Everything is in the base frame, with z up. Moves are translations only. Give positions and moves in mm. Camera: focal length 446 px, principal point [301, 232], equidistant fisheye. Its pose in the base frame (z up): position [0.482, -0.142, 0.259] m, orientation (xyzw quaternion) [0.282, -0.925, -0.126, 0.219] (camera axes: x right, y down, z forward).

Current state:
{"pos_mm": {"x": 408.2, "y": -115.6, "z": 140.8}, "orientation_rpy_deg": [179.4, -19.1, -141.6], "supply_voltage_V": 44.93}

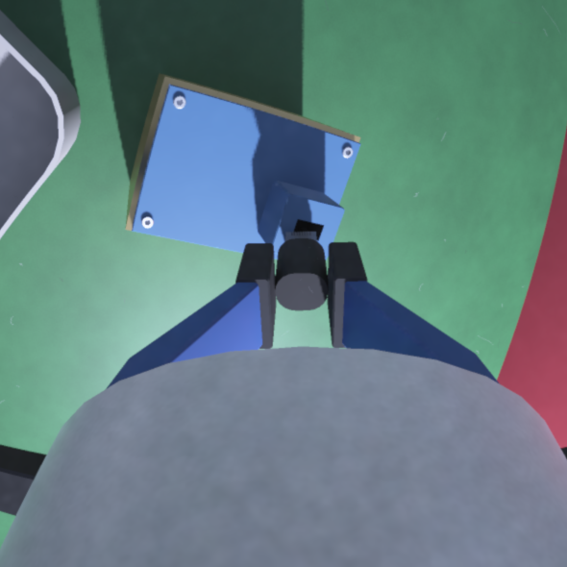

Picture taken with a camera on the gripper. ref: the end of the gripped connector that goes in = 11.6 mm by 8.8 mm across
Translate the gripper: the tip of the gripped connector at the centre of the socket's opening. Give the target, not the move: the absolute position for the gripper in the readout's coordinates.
{"x": 406.8, "y": -120.0, "z": 138.8}
